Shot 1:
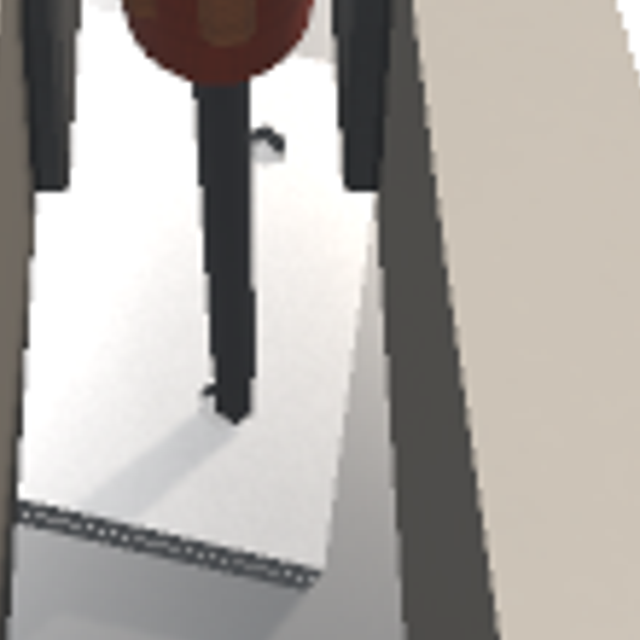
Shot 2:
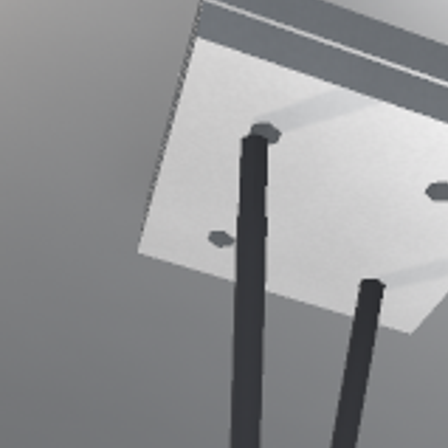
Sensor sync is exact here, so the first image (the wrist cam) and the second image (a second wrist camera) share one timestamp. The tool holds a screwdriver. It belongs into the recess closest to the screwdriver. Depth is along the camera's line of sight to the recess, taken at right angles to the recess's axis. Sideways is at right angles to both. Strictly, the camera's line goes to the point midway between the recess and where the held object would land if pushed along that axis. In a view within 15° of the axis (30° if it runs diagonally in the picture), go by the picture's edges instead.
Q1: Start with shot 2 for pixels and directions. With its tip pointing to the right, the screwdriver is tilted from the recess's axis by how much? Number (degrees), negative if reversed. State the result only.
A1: -9

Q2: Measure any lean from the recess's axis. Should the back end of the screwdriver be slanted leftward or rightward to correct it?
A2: It should be slanted leftward.

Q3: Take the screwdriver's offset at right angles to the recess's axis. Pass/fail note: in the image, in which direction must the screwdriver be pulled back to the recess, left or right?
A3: Right

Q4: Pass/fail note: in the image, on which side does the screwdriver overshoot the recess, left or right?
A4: Left

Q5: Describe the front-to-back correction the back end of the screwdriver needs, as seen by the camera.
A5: Leaning toward the camera

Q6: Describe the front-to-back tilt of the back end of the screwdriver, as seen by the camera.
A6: Leaning away from the camera

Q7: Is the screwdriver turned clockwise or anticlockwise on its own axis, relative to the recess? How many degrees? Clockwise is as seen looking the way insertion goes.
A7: Hard to tell from this view: probably between 4° clockwise and 27° anticlockwise. A closer look or another angle would help.

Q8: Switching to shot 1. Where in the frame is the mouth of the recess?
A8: (221, 404)

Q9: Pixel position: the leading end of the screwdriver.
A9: (235, 403)

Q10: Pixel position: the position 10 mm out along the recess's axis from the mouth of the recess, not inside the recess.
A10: (235, 373)

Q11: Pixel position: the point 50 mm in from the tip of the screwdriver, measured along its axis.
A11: (226, 200)

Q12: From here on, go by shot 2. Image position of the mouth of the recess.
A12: (264, 133)

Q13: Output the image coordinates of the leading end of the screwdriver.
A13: (254, 141)

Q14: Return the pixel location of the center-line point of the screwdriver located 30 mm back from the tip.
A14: (247, 371)

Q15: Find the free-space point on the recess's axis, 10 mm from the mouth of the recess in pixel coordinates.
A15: (251, 207)

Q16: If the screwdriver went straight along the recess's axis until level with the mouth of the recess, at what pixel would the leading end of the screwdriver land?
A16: (256, 130)

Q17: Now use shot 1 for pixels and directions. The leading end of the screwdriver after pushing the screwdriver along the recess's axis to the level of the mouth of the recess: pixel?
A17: (233, 407)
